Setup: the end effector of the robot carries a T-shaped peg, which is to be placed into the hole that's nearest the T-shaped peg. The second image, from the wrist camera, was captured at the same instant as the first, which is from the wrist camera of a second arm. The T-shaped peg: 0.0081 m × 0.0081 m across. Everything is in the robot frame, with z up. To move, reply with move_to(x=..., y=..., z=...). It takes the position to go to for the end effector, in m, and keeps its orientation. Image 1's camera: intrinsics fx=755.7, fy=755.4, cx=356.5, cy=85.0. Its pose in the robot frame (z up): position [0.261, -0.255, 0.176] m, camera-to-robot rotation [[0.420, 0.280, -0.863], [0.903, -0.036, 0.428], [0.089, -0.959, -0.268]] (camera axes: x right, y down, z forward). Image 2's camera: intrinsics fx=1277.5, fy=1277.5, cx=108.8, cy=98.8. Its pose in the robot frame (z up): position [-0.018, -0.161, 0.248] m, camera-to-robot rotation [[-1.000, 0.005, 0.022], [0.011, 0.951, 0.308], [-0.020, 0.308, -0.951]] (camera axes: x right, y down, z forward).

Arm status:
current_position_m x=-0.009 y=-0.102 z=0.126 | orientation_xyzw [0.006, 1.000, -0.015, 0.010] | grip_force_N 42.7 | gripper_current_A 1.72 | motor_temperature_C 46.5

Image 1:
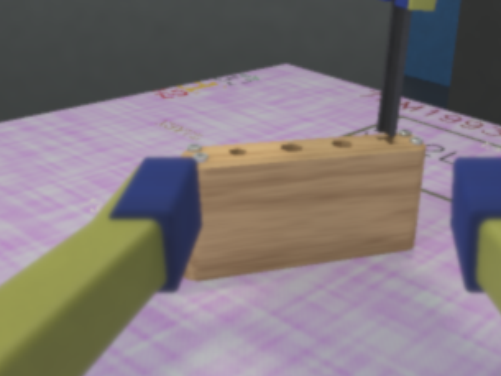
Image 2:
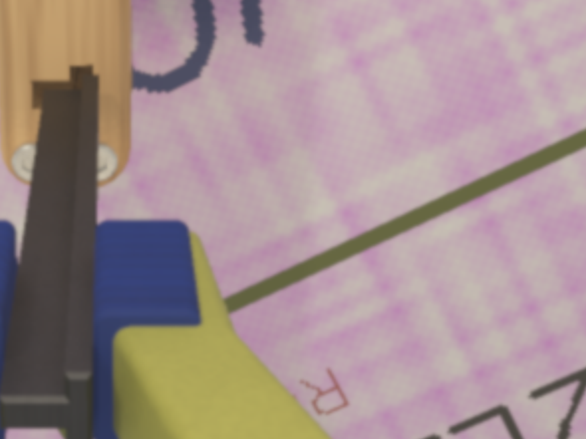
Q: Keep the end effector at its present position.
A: move_to(x=-0.009, y=-0.102, z=0.126)
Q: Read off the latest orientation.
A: [0.006, 1.000, -0.015, 0.010]
